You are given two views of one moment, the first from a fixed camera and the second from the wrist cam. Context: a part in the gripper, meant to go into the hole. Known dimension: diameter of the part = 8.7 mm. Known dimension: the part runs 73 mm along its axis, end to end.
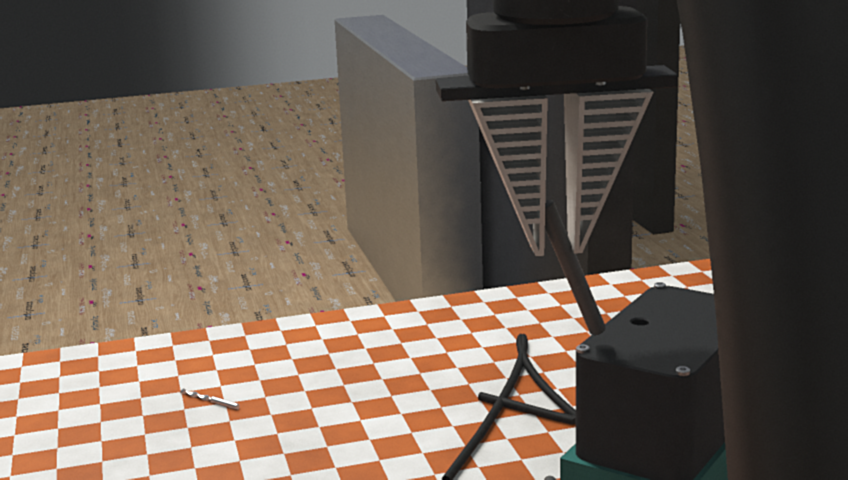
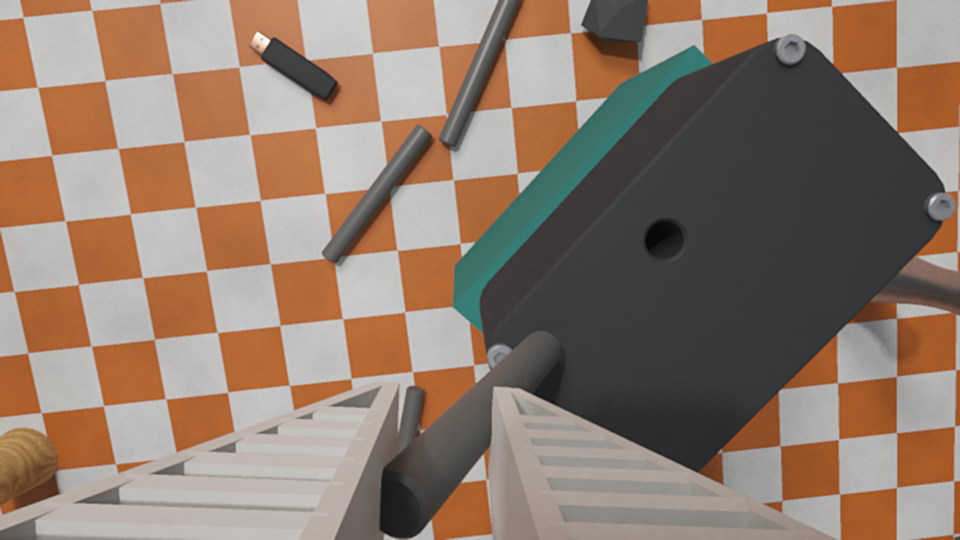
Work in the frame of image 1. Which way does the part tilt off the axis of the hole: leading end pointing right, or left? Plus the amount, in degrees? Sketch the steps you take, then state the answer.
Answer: Leading end at (598, 331)
50 mm back along its center line: (562, 245)
If it were straight, that would be at (599, 235)
The difference has a component of 36.6 px left
At about 2.11 px/mm, that's 36.6 / 2.11 = 17.3 mm
Its rear end leans asin(17.3 / 50) = 20° that way, so its leading end points right
Final answer: 20 degrees right

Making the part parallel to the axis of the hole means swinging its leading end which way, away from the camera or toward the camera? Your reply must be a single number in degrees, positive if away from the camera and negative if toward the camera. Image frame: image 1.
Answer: -7

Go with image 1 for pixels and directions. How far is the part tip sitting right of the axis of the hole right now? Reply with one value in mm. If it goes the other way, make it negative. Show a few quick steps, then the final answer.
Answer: Leading end at (598, 331), hole at (640, 321)
Gap along the axis ≈ 7.8 mm
Pushed straight in, it lands at (598, 345)
Its miss has a component of 41.5 px left
Scale that way ≈ 2.01 px/mm
Offset = 41.5 / 2.01 = 20.6 mm
Final answer: -20.6

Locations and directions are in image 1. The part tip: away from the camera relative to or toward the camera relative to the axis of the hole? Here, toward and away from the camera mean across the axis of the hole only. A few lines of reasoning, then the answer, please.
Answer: Image 1: leading end at (598, 331), hole at (640, 321)
Image 2: leading end at (542, 348), hole at (665, 240)
Let g be the gap along the axis, d the offset away from image 1's camera, and s the offset to the right in image 1
s ≈ -20.7 mm
In image 1 it looks -5.4 mm out along the axis: 0.92 g + 0.39 d + 0.01 s = -5.4
In image 2 it looks 31.8 mm across the axis (down is positive): -1.0 d - 0.02 s = 31.8
Solving: g = 7.7 mm, d = -31.4 mm
Final answer: toward
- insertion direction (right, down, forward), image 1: [0.04, 0.94, 0.33]
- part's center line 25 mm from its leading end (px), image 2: (510, 383)
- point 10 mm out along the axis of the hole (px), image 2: (680, 245)
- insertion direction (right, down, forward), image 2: [-0.03, -0.16, 0.99]
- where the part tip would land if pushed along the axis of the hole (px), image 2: (538, 339)

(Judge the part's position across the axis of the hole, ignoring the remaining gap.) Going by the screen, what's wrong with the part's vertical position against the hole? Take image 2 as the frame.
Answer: It's low
